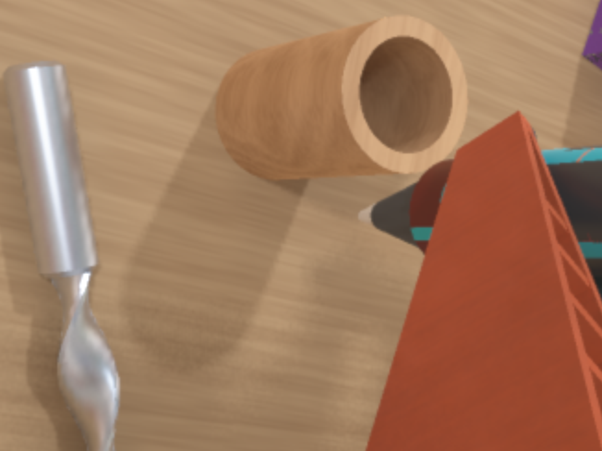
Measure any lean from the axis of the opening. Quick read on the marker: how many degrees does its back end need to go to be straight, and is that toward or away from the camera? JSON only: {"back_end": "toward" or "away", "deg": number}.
{"back_end": "away", "deg": 3}
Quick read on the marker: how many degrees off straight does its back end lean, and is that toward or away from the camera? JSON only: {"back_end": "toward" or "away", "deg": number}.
{"back_end": "toward", "deg": 3}
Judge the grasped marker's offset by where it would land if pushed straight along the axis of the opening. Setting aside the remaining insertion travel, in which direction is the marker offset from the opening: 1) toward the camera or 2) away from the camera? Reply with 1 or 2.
1
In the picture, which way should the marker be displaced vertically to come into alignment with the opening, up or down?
Up
